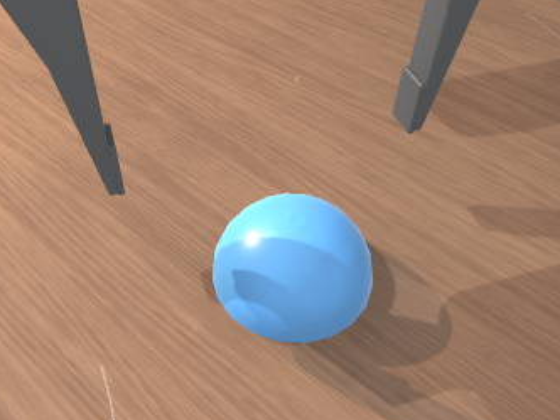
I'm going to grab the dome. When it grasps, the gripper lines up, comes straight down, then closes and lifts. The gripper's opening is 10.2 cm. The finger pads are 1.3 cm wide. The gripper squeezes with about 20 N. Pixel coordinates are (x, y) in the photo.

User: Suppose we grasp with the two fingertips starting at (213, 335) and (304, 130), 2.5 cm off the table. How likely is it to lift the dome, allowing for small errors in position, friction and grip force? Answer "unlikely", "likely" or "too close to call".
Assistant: unlikely
